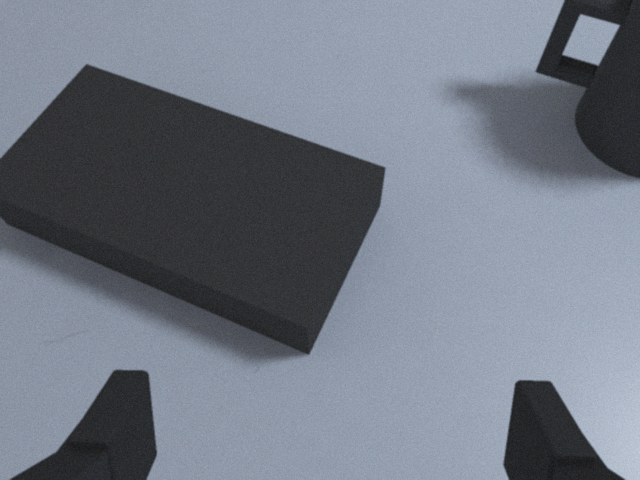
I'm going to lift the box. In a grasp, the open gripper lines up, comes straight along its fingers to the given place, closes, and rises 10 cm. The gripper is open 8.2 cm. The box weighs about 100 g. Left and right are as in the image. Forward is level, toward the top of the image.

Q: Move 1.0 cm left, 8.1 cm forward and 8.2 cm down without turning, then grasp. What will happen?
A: A finger hits the box on the way in.

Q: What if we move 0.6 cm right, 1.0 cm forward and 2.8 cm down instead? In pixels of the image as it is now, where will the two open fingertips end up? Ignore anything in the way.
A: [206, 401] and [497, 409]

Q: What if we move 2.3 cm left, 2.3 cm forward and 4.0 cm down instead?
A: [124, 370] and [386, 377]
